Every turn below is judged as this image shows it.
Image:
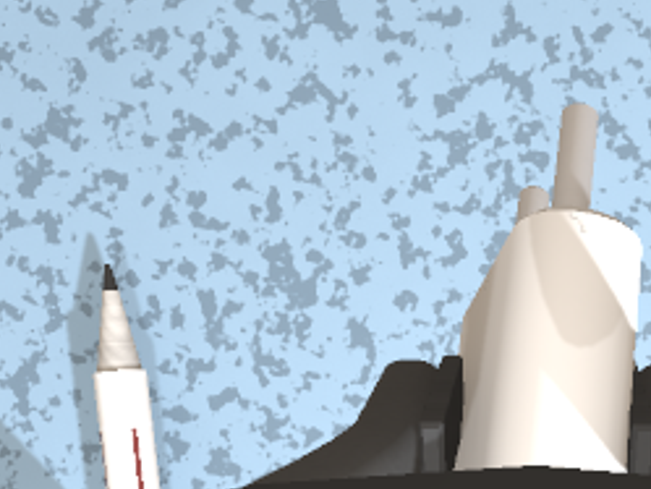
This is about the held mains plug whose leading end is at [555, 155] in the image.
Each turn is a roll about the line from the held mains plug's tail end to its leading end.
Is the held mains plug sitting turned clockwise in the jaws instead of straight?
yes
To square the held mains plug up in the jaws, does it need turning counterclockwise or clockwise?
counterclockwise
